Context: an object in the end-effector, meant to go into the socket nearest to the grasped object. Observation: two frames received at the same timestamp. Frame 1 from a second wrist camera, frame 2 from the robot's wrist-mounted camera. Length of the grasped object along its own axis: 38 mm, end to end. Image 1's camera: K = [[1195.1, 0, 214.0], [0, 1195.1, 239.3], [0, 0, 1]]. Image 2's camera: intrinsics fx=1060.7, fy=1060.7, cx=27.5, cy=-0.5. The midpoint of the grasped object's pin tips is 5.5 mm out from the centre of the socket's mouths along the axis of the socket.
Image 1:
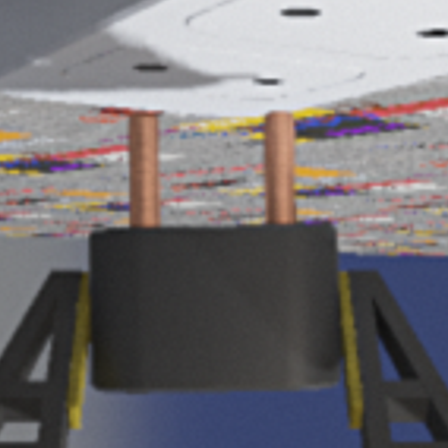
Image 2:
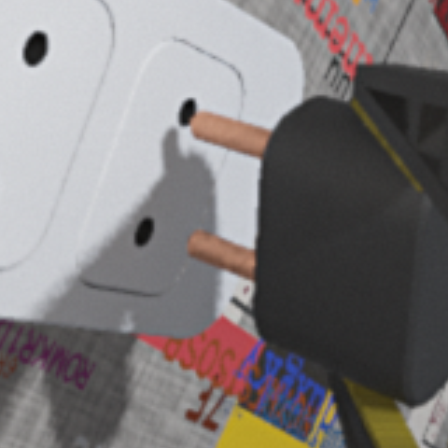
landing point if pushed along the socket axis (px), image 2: (165, 172)
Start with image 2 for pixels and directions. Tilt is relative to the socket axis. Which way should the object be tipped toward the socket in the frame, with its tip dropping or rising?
rising
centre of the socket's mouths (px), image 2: (166, 172)
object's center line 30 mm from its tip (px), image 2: (388, 252)
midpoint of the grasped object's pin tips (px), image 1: (210, 113)
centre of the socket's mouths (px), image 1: (211, 75)
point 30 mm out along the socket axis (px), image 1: (207, 287)
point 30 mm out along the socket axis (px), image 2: (347, 245)
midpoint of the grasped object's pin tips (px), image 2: (195, 183)
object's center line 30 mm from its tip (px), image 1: (214, 326)
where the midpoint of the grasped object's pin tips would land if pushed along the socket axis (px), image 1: (211, 74)
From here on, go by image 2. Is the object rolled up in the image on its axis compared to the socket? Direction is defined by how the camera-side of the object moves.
no
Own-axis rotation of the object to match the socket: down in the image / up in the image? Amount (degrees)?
up, 29°
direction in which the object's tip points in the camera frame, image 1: [-0.02, -1.00, 0.03]
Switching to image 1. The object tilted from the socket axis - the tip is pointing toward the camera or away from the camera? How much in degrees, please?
toward, 1°
